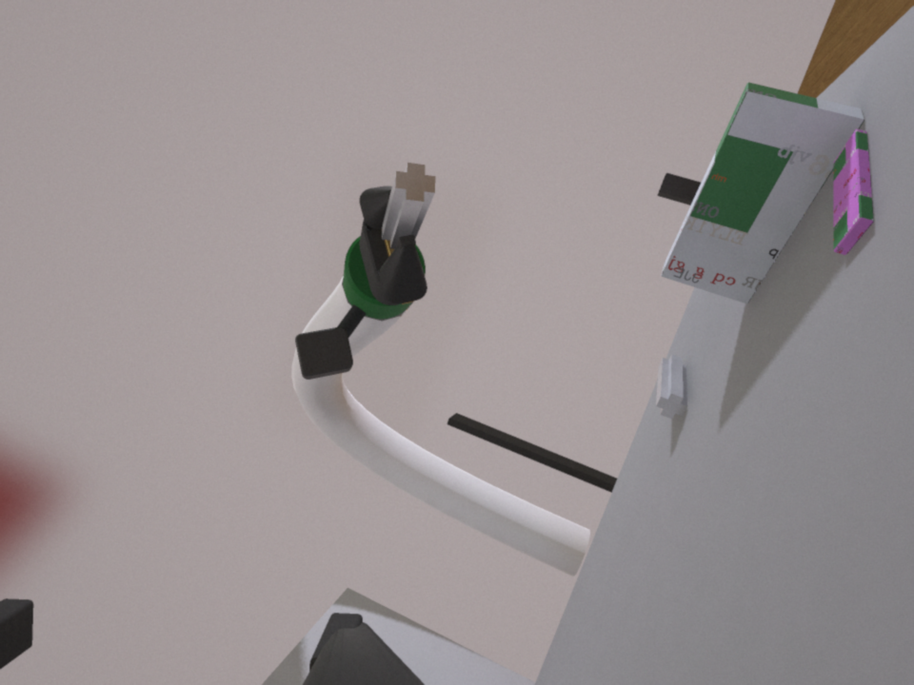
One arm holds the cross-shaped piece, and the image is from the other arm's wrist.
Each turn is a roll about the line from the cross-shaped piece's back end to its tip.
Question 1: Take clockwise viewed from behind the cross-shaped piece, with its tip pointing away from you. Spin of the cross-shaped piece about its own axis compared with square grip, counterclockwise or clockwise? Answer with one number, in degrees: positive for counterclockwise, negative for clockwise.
17.3
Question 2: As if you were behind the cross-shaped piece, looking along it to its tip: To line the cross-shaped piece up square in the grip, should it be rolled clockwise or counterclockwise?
Clockwise
